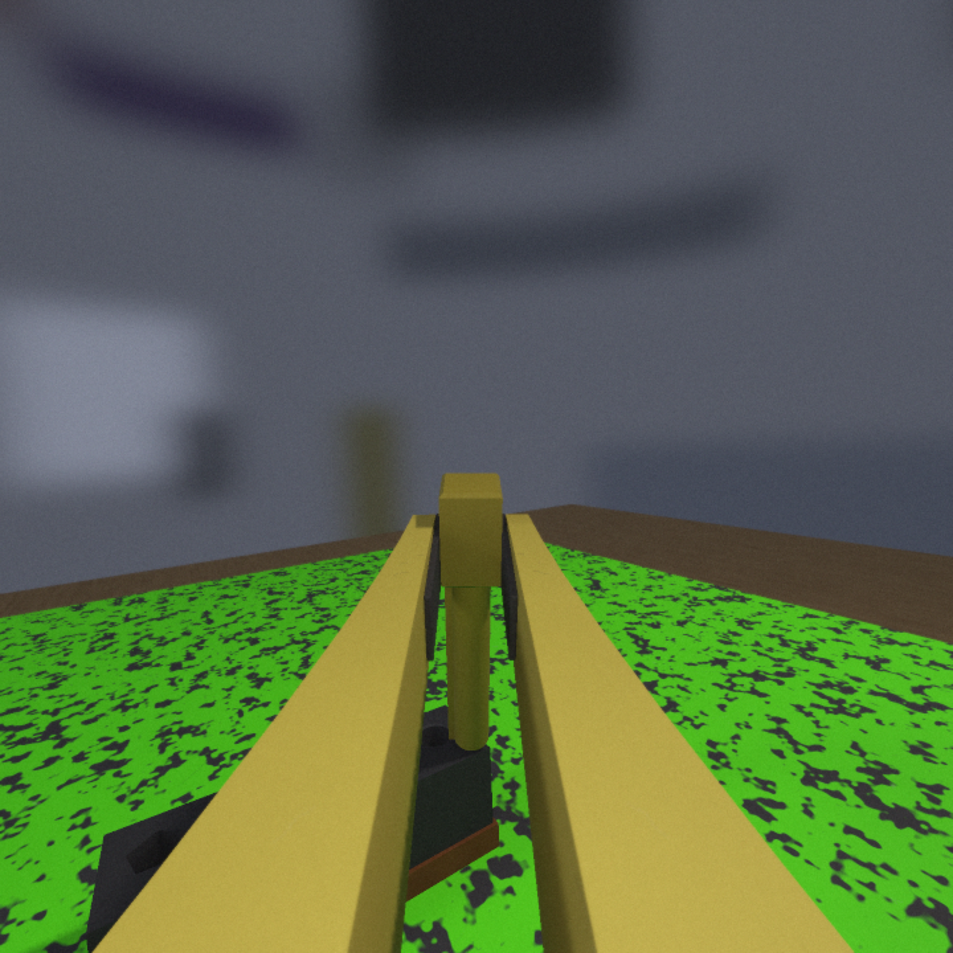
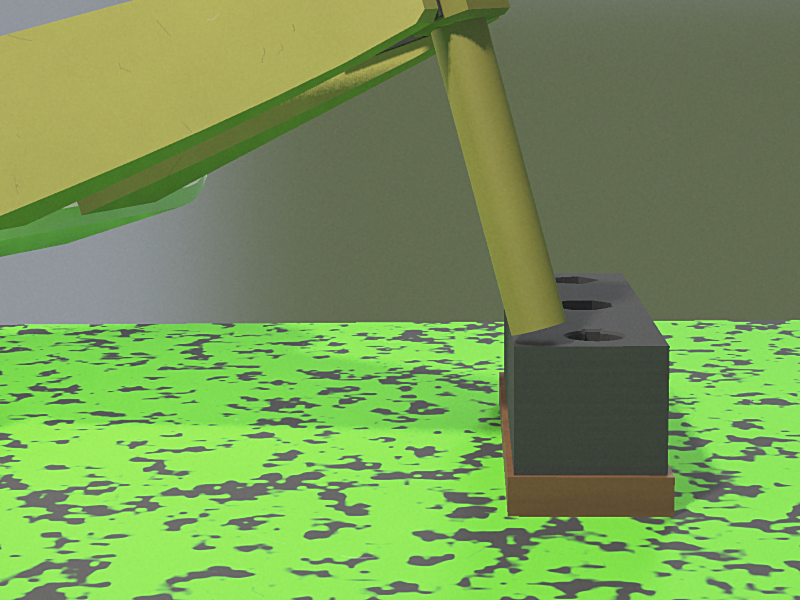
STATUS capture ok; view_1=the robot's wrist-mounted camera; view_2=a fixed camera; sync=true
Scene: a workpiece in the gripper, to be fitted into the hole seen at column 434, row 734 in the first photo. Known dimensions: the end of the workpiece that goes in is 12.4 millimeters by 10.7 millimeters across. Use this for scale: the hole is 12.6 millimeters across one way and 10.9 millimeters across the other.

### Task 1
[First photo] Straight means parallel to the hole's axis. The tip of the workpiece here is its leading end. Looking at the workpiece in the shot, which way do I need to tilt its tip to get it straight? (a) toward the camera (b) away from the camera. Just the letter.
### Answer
a

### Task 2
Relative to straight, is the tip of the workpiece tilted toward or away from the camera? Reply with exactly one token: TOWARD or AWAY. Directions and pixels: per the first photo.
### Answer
AWAY

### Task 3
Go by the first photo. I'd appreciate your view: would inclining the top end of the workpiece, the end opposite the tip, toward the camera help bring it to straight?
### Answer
No

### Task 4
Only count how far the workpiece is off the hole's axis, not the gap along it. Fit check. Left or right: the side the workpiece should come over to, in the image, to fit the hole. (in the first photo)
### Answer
Left

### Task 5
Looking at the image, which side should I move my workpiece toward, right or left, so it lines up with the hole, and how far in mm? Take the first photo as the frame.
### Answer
Left, 11.7 mm

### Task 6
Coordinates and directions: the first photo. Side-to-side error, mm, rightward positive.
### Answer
11.7 mm

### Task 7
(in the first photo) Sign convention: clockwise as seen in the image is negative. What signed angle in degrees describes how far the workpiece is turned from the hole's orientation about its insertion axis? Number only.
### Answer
-32

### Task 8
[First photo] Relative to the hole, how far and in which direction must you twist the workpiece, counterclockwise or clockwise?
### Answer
Twist it 32° counterclockwise.

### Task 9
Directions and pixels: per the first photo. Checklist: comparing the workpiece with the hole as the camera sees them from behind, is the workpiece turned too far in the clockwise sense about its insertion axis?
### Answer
Yes

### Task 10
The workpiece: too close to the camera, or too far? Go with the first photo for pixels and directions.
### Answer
Too close

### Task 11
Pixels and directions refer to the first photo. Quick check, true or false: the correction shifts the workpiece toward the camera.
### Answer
False
